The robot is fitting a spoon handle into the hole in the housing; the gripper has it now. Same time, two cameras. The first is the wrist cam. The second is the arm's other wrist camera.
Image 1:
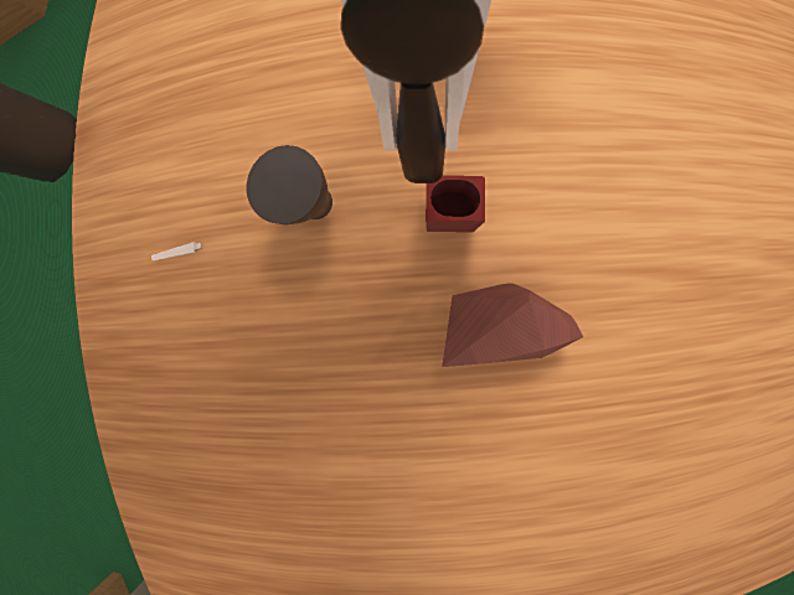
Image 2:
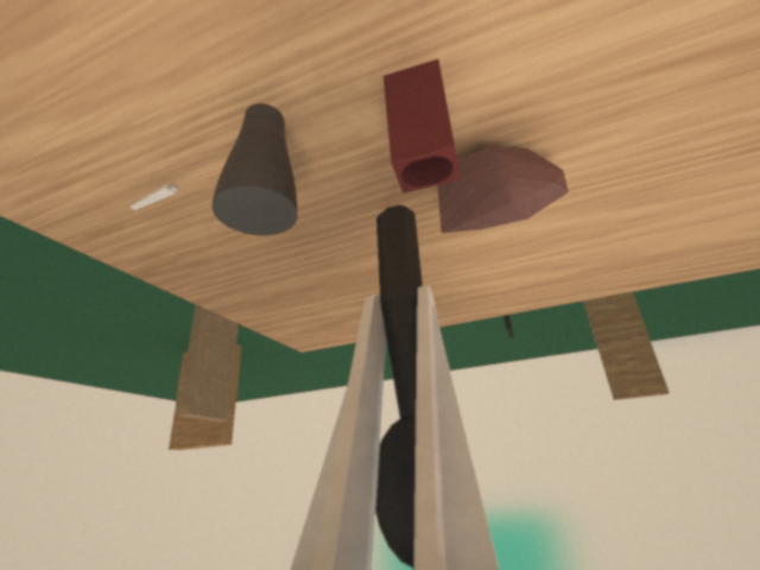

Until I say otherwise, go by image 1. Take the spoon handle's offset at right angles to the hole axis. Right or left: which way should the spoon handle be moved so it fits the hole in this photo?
right
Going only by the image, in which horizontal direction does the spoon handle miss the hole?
Leftward
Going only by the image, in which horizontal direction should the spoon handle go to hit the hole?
Rightward
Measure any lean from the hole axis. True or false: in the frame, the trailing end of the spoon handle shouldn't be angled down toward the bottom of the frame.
False
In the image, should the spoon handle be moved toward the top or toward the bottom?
Bottom
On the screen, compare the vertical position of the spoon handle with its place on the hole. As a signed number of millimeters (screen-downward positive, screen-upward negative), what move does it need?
+7.1 mm
